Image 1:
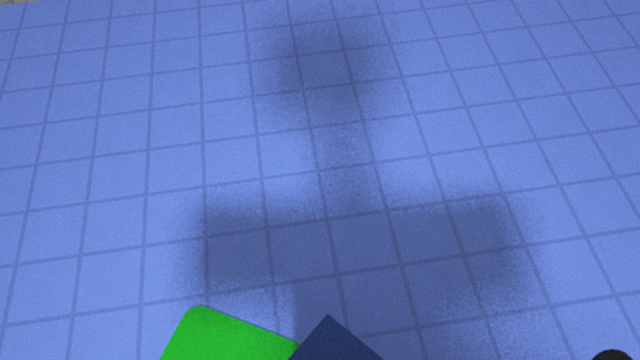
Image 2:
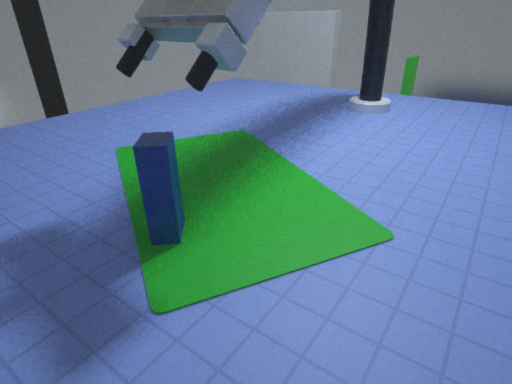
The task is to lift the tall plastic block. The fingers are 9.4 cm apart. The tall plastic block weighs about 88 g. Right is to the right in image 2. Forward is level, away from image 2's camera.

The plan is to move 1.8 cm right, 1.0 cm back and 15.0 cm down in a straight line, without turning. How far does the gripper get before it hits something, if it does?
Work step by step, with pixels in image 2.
Path of the gripper's tip: (154, 78) to (192, 237)
Height above the table: 14.3 cm to -0.8 cm
After 13.9 cm, a finger hits the table at (231, 250).
Answer: About 13.9 cm
